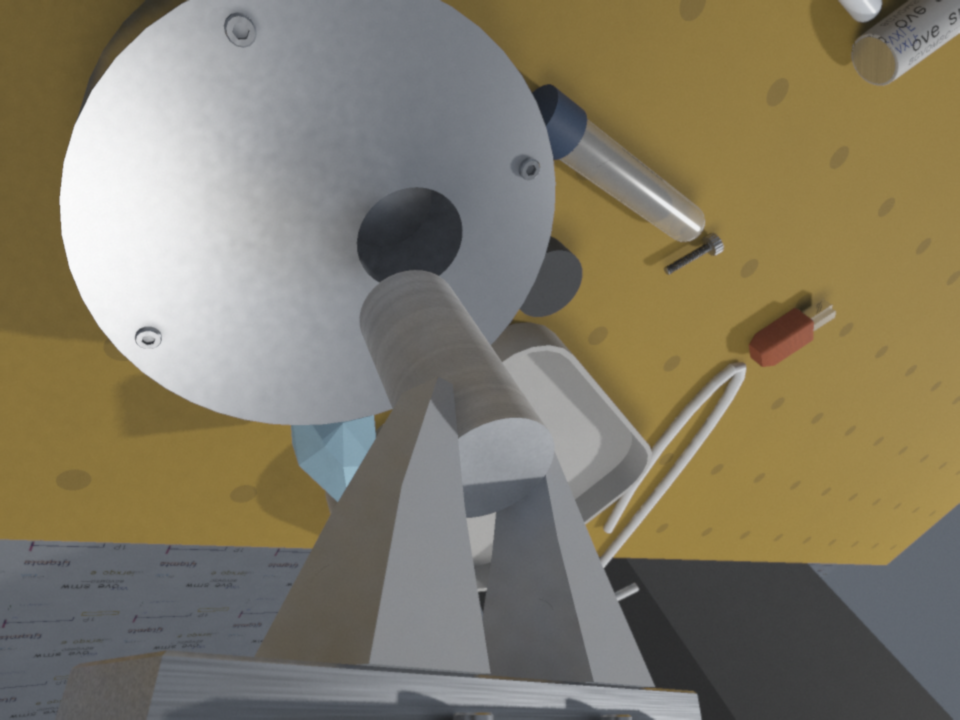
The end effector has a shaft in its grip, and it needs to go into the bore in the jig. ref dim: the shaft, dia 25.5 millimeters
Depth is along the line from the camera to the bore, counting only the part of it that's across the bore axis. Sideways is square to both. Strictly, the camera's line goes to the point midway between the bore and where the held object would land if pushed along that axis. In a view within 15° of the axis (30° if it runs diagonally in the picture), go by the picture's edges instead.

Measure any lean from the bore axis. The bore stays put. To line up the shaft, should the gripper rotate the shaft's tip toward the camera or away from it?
Rotate the tip 2° toward the camera.
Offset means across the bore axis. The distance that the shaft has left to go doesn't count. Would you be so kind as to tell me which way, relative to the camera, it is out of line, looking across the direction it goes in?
Away from the camera
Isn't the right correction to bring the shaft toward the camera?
Yes
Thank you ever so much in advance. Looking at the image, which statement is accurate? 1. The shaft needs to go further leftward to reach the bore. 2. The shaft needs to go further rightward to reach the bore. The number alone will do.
2
